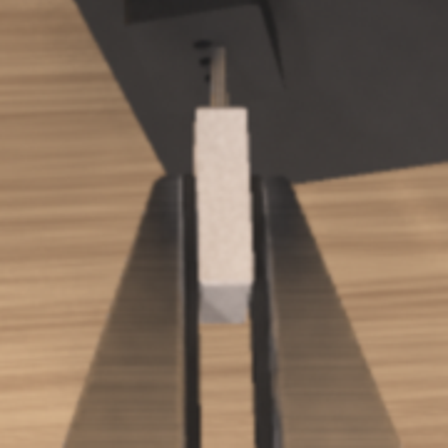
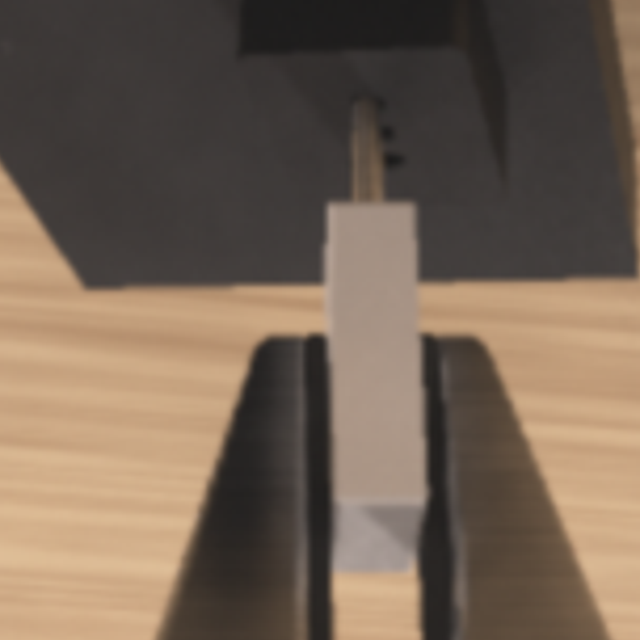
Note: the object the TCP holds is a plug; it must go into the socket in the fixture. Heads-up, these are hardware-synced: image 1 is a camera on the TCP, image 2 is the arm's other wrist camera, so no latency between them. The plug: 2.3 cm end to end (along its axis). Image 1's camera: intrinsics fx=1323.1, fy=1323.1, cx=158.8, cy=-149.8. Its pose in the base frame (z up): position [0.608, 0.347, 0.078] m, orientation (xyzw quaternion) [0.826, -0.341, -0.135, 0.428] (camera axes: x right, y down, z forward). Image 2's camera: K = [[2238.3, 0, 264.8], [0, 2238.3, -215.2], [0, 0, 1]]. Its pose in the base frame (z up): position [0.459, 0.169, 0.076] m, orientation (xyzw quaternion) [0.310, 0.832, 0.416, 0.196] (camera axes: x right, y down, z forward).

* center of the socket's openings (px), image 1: (209,62)
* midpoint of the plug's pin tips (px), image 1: (217,66)
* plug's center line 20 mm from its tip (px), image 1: (222,270)
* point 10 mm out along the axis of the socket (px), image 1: (219,158)
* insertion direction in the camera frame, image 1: [-0.07, -0.80, 0.60]
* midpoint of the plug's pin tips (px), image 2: (364,132)
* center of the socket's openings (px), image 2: (377,134)
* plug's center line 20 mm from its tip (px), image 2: (374,480)
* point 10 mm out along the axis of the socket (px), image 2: (370,299)
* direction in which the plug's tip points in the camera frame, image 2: [0.00, -0.81, 0.59]
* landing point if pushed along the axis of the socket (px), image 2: (364,129)
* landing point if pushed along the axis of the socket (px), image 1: (216,64)
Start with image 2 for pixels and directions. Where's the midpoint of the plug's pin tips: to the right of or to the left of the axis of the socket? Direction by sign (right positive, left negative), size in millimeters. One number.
-0.7
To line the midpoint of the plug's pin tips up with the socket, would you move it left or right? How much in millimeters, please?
right, 0.7 mm
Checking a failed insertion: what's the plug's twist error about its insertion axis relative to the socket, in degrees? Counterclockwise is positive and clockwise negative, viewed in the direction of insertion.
-12°
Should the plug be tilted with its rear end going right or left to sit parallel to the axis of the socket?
left
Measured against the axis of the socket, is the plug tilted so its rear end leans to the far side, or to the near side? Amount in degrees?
near side, 1 degree
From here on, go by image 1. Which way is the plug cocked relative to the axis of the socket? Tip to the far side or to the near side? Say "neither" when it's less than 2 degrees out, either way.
neither
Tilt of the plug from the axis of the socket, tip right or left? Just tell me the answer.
right
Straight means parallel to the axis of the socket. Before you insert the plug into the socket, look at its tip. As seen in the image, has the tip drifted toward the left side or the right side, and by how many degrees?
The right side, 4 degrees
